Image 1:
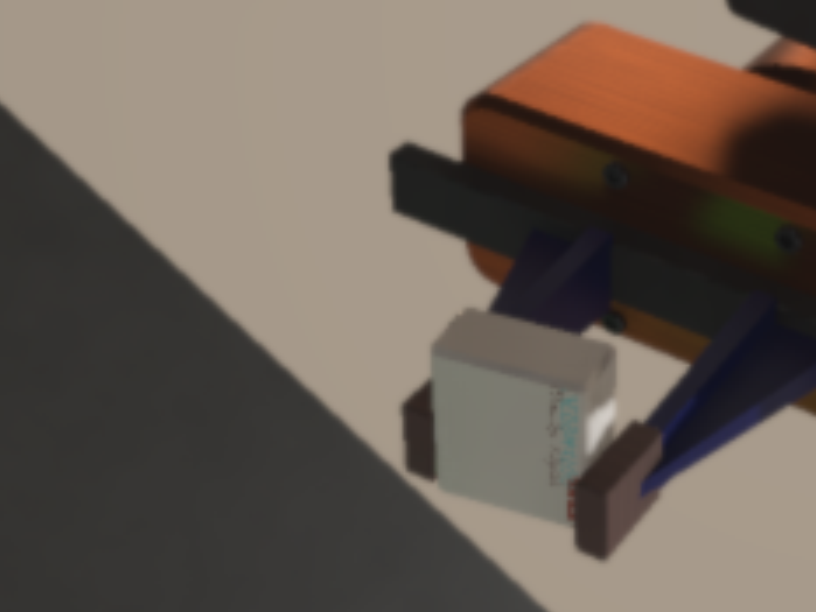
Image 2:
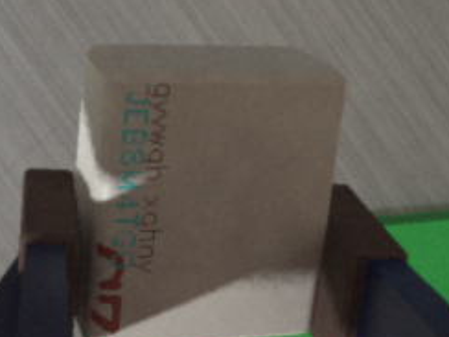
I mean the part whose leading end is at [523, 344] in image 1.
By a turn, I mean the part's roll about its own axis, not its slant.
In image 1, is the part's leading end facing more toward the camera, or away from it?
toward
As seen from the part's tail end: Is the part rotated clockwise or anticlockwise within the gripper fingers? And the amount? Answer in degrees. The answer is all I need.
clockwise, 10 deg
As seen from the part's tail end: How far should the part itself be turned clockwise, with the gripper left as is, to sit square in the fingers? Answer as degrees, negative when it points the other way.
-10
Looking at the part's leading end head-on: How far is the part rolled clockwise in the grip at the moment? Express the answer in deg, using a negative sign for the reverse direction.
-10
